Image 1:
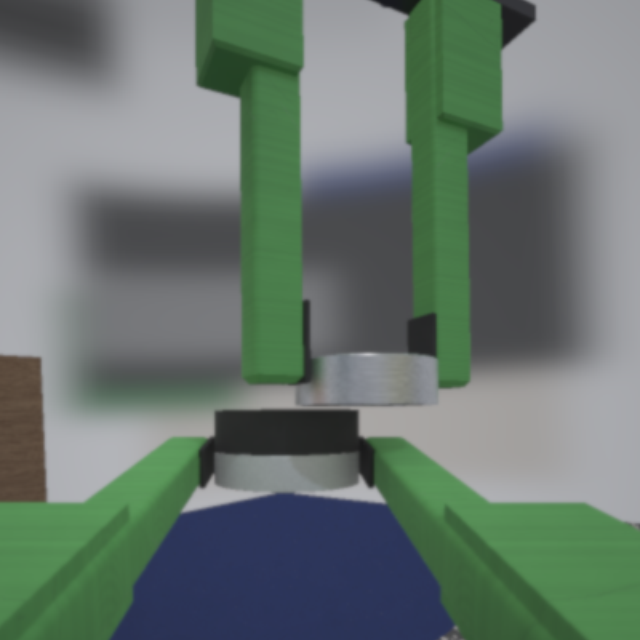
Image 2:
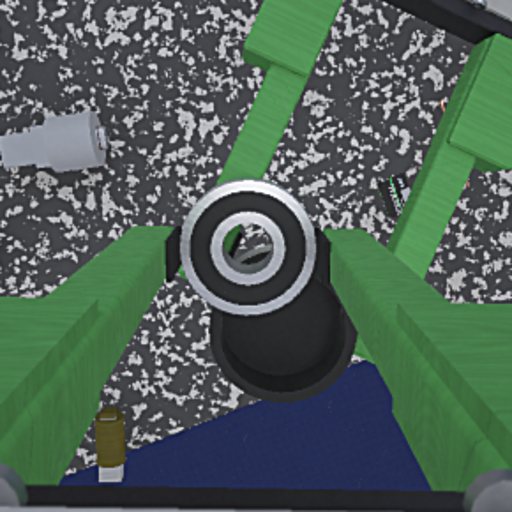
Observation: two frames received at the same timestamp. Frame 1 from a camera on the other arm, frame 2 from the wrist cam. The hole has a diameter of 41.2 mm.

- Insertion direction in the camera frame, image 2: [0.01, -0.10, 0.99]
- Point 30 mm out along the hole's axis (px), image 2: x=289, y=372
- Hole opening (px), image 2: x=282, y=331
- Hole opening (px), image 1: x=286, y=410
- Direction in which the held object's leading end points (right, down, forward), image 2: [0.01, -0.10, 1.00]

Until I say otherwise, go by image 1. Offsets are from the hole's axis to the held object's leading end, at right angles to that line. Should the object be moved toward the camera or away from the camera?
away from the camera

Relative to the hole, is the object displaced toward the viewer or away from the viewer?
Toward the viewer
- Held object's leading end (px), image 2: x=248, y=240
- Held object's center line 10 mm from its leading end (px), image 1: x=365, y=370
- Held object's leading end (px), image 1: x=365, y=405
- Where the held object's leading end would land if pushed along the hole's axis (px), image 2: x=248, y=240
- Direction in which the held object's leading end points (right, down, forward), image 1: [0.00, 1.00, 0.00]
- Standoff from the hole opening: 1.0 mm

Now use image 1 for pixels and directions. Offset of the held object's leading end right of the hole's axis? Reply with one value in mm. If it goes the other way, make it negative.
+24.5

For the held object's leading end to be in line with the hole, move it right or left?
Left
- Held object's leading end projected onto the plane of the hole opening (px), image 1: x=365, y=408

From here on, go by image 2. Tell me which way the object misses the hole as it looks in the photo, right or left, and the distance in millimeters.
Left, 8.0 millimeters

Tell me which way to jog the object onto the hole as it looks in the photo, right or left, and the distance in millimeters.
Right, 8.0 millimeters
